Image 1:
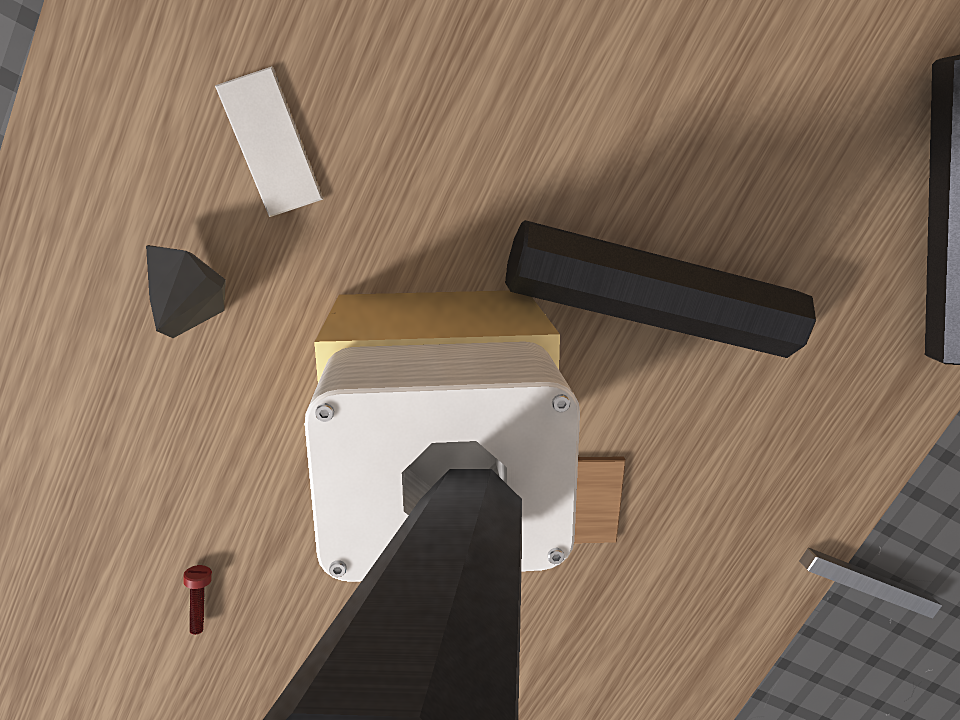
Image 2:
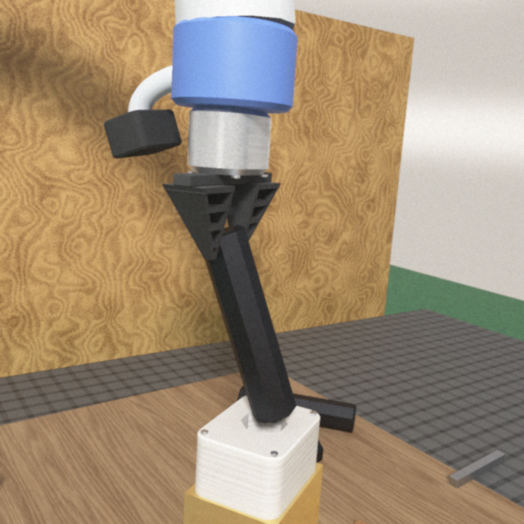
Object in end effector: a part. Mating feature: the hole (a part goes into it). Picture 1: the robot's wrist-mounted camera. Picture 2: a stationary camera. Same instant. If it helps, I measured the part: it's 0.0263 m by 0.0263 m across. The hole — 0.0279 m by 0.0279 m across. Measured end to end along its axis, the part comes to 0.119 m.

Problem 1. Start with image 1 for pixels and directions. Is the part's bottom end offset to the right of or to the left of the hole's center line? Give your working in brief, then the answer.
Tip at (471, 518), hole at (455, 489)
Gap along the axis ≈ 6.0 mm
Pushed straight in, it lands at (469, 506)
Its miss has a component of 12.5 px to the right
Scale that way ≈ 3.73 px/mm
Offset = 12.5 / 3.73 = 3.4 mm
Final answer: right

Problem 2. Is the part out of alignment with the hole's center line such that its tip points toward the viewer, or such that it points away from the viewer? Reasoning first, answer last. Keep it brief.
If it were straight, the part would be seen about 32° from end-on
It's seen about 15° from end-on
Its back end leans 32 - 15 = 17° toward the viewer, so its tip points away from the viewer
Final answer: away

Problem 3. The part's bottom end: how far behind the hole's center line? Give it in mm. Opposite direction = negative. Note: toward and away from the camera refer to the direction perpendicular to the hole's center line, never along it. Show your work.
Image 1: tip at (471, 518), hole at (455, 489)
Image 2: tip at (275, 412), hole at (264, 421)
Let g be the gap along the axis, d the offset away from image 1's camera, and s the offset to the right in image 1
s ≈ 3.4 mm
In image 1 it looks 7.8 mm out along the axis: 0.49 g + 0.87 d - 0.02 s = 7.8
In image 2 it looks 6.0 mm out along the axis: 0.89 g - 0.14 d + 0.43 s = 6.0
Solving: g = 6.0 mm, d = 5.7 mm
Final answer: 5.7

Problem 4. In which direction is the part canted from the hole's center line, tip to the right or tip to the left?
right

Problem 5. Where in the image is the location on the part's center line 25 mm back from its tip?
(462, 546)

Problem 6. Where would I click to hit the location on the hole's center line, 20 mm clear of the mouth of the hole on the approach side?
(459, 530)

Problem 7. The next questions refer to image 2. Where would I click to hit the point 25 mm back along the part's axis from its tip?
(264, 376)

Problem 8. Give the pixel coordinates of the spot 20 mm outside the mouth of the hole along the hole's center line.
(266, 392)

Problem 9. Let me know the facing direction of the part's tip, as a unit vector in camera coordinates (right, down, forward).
[0.27, 0.94, 0.19]

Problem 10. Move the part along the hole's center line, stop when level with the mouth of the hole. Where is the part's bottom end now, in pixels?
(274, 421)
